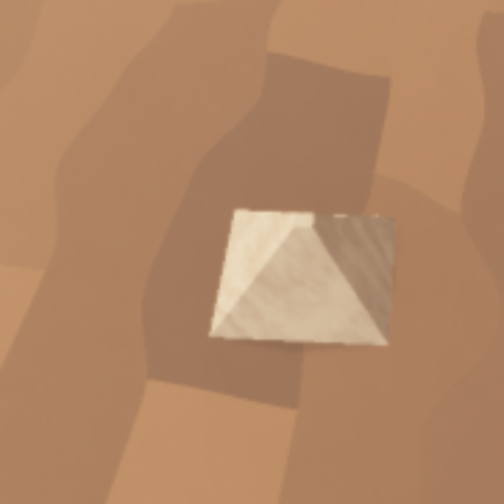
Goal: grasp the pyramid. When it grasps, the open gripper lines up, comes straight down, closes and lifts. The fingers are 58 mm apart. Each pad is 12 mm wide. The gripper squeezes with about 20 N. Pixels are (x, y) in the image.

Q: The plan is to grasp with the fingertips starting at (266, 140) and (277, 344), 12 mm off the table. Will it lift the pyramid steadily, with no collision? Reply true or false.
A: false
